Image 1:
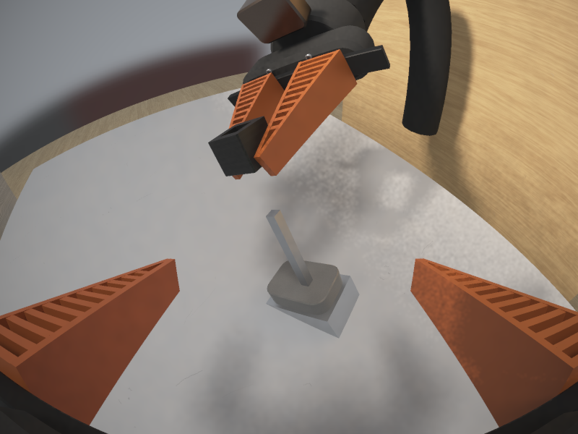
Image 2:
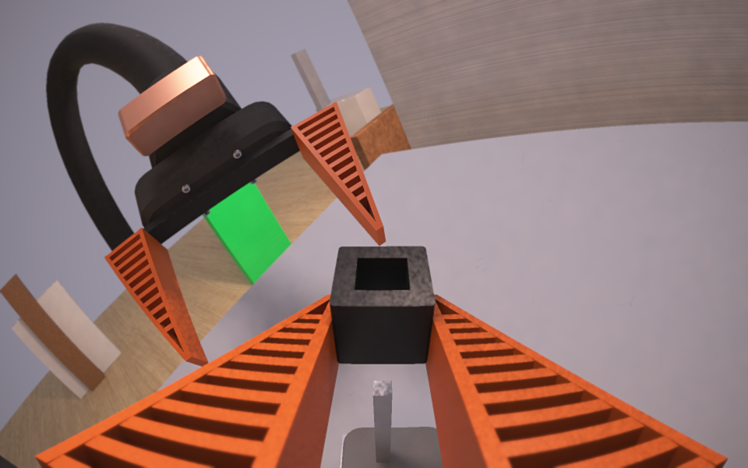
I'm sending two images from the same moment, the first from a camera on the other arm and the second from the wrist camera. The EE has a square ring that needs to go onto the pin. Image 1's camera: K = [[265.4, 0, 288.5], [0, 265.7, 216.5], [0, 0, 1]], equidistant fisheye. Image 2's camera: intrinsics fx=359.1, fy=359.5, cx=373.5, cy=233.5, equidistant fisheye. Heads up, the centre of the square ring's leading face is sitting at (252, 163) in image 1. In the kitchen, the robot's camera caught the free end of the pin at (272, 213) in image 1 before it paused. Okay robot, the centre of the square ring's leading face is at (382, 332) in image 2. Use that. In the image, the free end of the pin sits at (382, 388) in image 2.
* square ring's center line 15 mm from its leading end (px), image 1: (240, 139)
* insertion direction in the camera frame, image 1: [0.36, 0.78, 0.51]
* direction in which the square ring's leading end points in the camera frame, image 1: [0.36, 0.78, 0.51]
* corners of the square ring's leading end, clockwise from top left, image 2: (343, 303), (420, 303), (427, 364), (336, 364)
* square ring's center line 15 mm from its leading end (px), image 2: (382, 291)
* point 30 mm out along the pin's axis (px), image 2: (381, 330)
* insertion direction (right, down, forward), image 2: [0.02, 0.85, 0.53]
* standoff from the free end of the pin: 31.7 mm
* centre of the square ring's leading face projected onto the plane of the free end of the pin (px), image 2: (382, 393)
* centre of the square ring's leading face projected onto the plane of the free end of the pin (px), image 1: (274, 210)
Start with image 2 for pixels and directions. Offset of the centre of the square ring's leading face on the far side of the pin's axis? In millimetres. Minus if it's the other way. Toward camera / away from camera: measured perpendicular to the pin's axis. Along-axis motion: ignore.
-2.3
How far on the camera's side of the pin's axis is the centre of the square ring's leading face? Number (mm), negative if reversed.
2.3
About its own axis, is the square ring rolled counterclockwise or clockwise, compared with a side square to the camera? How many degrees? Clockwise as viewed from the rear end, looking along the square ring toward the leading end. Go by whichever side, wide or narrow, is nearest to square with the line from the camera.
0.0°
